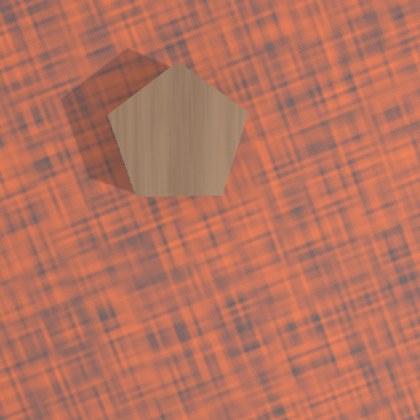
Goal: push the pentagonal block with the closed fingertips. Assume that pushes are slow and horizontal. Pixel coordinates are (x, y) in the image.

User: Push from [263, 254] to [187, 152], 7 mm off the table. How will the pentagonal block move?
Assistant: It slides along with almost no turn.

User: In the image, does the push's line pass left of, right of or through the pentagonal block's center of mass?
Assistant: Through it

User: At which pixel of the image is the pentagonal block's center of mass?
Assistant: [175, 136]
